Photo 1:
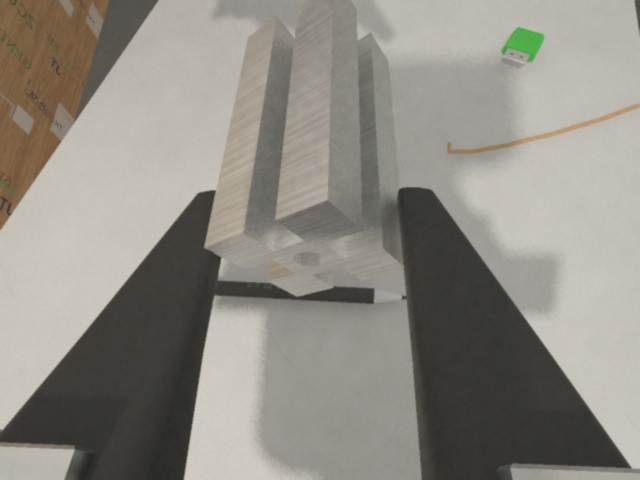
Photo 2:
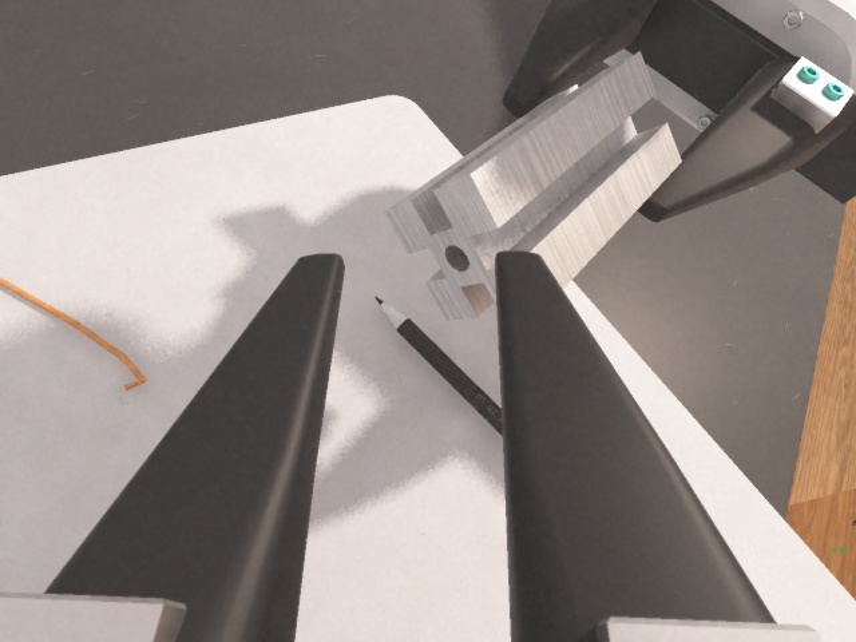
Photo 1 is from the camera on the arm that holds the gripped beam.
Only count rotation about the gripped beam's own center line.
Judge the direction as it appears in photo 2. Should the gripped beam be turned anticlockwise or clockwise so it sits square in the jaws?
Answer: anticlockwise
